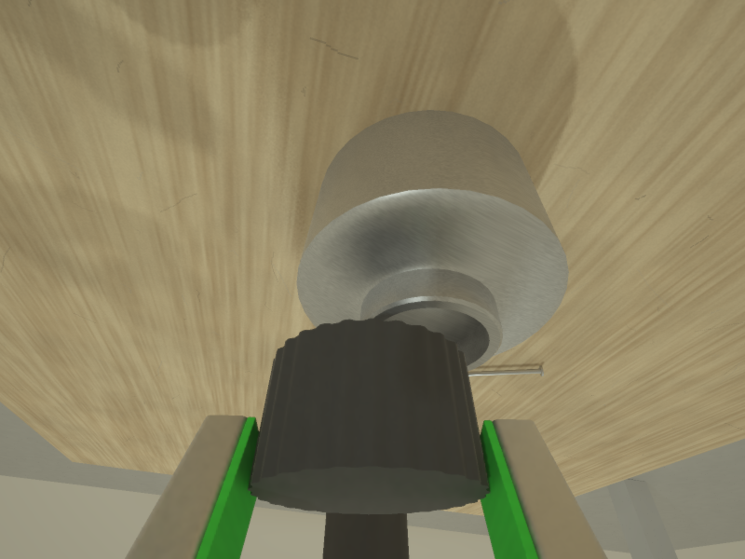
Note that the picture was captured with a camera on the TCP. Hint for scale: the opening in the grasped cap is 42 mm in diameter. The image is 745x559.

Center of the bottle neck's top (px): [428, 344]
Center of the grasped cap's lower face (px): [369, 372]
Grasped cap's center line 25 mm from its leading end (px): [369, 486]
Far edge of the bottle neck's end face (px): [425, 377]
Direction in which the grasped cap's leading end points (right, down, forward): [0.01, -0.76, 0.65]
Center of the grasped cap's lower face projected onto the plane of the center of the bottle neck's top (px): [372, 326]
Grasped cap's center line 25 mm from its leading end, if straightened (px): [361, 484]

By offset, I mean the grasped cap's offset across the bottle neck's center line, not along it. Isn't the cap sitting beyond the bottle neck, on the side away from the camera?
No

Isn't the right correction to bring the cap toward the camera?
No

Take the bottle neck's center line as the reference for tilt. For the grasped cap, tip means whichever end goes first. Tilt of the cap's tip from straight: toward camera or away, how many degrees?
Toward, 2.9°

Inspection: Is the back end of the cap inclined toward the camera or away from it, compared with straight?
The back end is inclined 2.9° away from the camera.

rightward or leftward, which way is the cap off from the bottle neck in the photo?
leftward

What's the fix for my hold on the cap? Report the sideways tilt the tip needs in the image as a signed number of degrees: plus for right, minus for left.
3.1°
